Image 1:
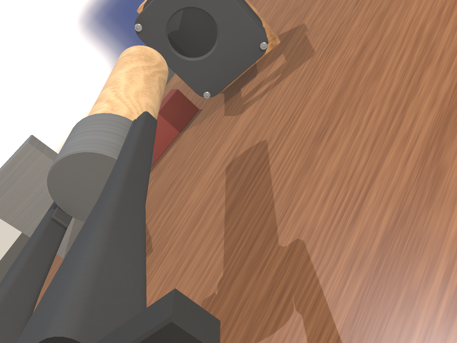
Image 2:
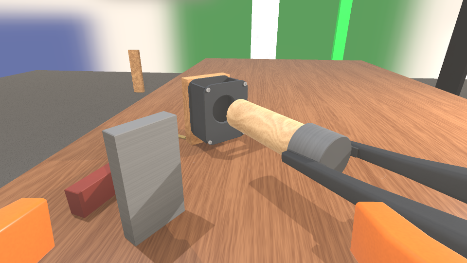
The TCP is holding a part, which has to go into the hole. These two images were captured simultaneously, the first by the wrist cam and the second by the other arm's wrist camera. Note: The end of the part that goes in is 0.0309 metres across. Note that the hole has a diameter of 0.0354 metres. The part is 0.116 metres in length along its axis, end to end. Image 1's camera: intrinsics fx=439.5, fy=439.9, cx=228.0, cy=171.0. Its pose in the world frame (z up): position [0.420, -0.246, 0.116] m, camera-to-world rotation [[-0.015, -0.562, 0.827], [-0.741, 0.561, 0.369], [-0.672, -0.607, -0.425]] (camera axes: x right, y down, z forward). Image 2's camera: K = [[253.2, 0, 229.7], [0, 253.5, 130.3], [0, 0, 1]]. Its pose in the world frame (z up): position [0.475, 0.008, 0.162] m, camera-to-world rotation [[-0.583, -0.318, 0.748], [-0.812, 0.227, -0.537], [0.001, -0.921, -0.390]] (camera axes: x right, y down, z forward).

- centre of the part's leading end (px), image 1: [142, 70]
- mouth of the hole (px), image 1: [192, 34]
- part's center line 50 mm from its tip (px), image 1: [127, 110]
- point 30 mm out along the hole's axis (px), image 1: [189, 48]
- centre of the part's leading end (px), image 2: [238, 113]
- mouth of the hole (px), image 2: [224, 109]
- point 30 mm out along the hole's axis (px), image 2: [238, 115]
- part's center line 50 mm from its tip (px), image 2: [271, 129]
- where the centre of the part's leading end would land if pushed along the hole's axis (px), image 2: [209, 100]
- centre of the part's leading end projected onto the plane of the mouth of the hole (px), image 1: [154, 39]

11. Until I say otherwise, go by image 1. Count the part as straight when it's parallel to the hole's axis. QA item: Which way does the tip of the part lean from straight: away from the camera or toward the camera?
The tip leans 2.0° toward the camera.

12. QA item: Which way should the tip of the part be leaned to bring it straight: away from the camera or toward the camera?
The tip should be leaned 2.0° away from the camera.

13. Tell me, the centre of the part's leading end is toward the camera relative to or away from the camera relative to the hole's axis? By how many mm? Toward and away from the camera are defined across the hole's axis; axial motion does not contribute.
away, 12.3 mm

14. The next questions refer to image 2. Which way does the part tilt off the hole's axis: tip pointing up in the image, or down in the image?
up

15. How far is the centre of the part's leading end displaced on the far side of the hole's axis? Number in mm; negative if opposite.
-26.8

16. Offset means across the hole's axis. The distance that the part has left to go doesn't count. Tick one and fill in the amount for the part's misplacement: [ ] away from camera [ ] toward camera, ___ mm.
Toward camera, 26.8 mm
